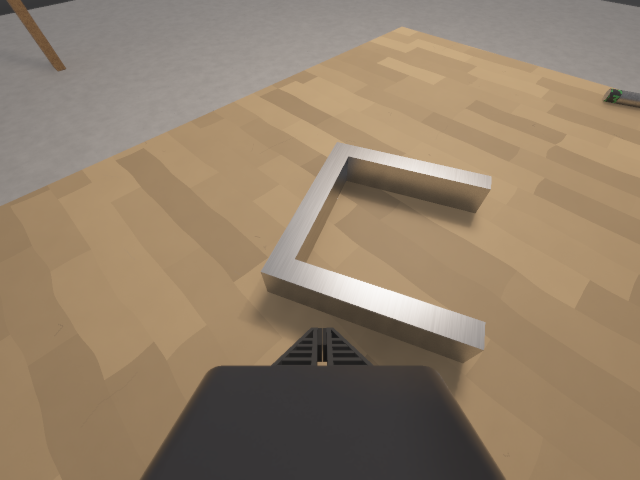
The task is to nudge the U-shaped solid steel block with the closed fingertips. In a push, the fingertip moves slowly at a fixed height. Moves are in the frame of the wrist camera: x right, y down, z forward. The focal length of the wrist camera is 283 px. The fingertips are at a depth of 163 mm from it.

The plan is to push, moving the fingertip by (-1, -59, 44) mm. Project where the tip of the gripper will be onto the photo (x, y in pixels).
(320, 234)

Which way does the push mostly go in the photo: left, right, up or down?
up

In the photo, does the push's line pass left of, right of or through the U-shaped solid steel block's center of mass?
Left of it

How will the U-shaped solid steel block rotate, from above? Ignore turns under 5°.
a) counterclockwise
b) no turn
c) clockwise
c

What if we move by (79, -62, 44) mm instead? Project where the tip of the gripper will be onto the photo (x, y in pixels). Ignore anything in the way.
(429, 229)

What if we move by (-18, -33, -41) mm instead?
(282, 291)

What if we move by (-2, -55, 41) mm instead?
(319, 240)

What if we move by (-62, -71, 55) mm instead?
(240, 219)

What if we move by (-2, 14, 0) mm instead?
(318, 360)
